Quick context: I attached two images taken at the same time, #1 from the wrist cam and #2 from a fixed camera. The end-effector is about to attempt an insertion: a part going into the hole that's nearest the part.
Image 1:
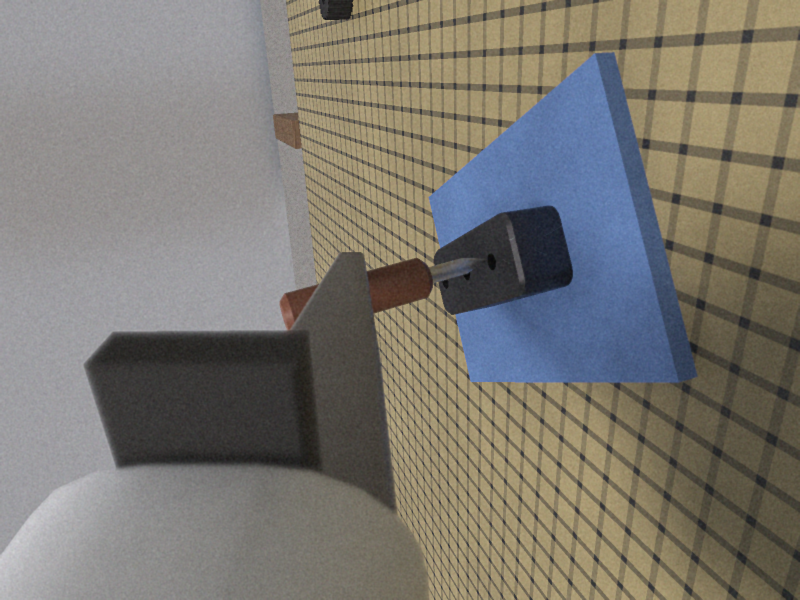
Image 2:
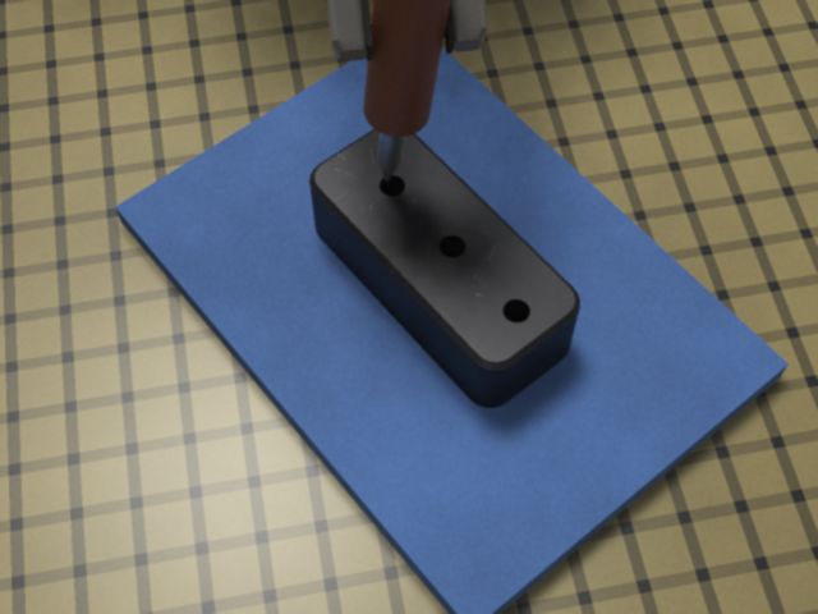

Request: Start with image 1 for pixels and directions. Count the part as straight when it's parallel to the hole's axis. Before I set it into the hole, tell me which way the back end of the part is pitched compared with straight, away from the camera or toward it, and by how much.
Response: Away from the camera by 3°

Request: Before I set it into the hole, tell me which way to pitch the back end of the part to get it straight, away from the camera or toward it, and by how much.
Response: Toward the camera by 3°

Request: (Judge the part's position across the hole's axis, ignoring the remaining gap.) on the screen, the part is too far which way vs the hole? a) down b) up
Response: b

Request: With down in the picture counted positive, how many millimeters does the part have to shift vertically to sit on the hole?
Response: 1 mm

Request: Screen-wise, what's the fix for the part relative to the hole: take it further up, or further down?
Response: Take it further down on the screen.

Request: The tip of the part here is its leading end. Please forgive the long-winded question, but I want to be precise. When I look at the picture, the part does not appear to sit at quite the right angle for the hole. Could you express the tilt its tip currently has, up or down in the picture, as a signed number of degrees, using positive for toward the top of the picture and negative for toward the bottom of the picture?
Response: +5°

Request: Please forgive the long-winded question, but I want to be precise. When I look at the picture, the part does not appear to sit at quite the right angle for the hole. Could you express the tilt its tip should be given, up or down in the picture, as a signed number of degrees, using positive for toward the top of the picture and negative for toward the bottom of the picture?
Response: -5°
